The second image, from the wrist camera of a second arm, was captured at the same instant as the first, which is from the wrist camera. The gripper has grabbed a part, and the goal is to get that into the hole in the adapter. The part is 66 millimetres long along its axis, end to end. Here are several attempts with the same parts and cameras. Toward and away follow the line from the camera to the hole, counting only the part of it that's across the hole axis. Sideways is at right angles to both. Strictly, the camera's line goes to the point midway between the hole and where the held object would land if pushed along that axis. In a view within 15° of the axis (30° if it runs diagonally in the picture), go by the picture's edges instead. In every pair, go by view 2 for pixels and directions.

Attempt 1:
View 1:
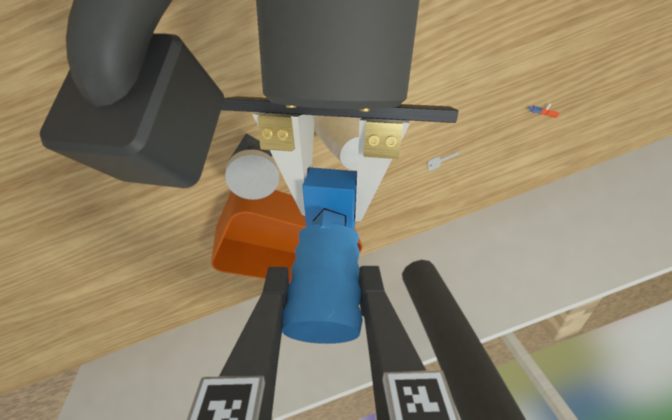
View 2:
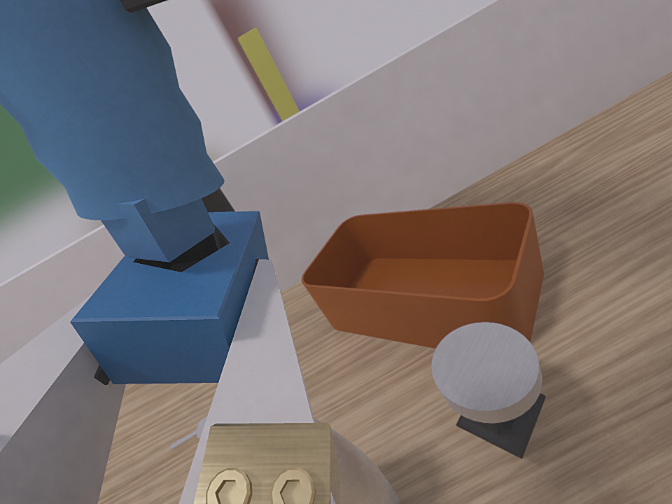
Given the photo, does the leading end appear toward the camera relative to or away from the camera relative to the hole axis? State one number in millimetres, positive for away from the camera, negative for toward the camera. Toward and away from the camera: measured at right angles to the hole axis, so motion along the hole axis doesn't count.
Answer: -2.2
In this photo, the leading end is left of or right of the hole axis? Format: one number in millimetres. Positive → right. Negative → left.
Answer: -1.4
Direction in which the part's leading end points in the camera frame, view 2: [0.18, 0.78, 0.60]

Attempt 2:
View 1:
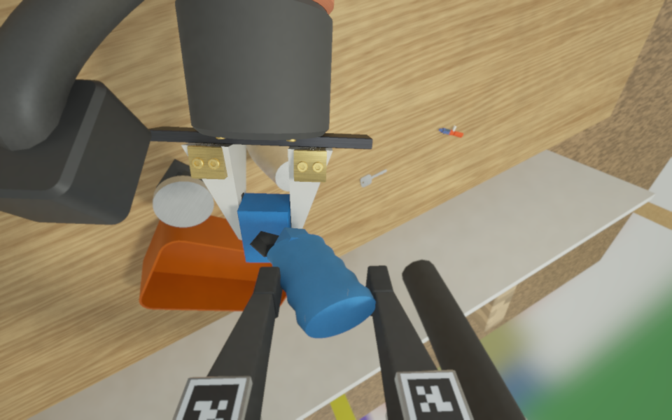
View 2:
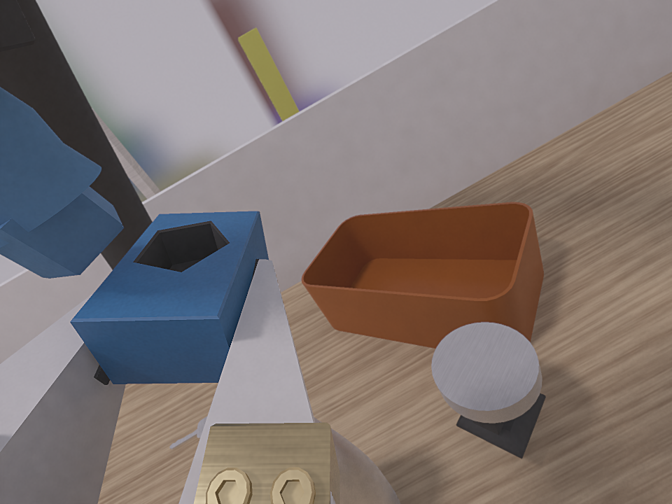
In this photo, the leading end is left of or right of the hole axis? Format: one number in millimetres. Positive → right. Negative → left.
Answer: -17.2
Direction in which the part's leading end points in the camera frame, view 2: [0.43, 0.59, 0.68]

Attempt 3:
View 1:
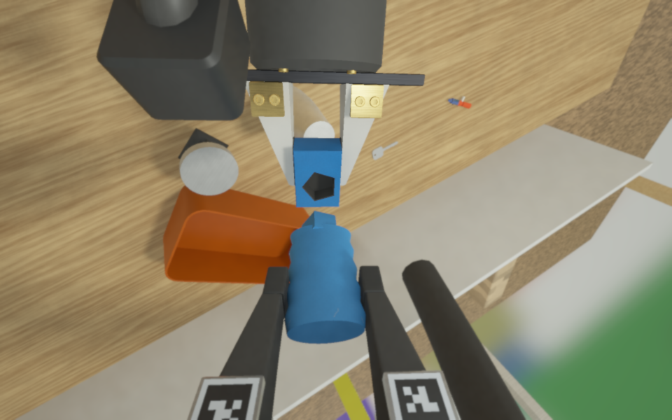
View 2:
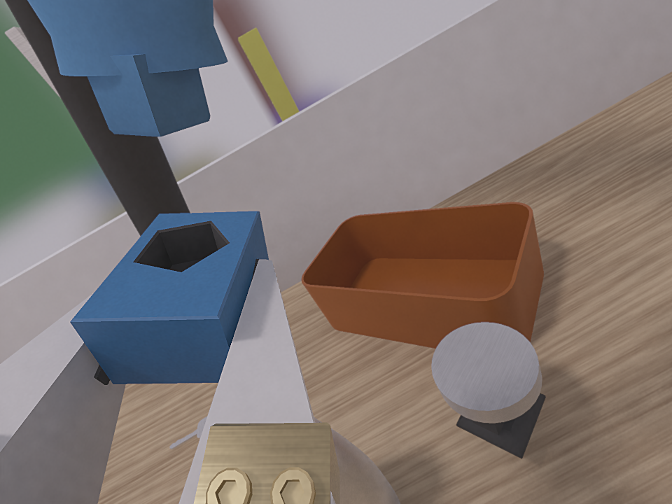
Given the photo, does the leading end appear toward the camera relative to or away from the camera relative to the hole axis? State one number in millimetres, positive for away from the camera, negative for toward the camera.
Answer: 7.1
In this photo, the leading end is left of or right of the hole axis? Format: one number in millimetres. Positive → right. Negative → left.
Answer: 4.3
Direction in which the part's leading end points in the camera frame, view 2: [0.05, 0.81, 0.59]

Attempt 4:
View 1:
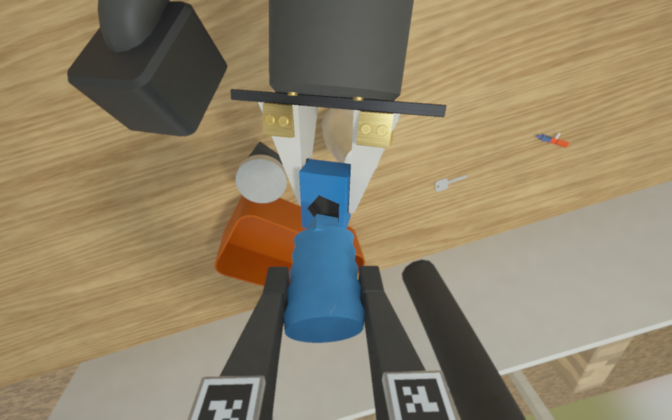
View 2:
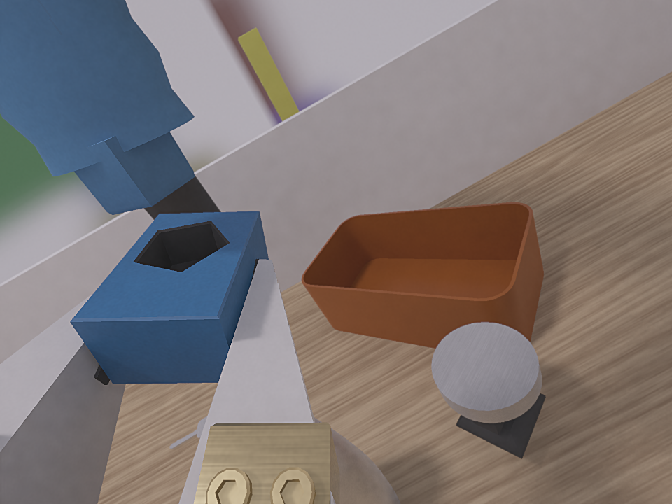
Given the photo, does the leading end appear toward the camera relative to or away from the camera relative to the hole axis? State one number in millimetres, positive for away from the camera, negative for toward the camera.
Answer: 3.6
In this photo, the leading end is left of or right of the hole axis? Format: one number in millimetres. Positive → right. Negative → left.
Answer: -1.8
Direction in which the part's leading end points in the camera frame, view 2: [0.32, 0.77, 0.55]
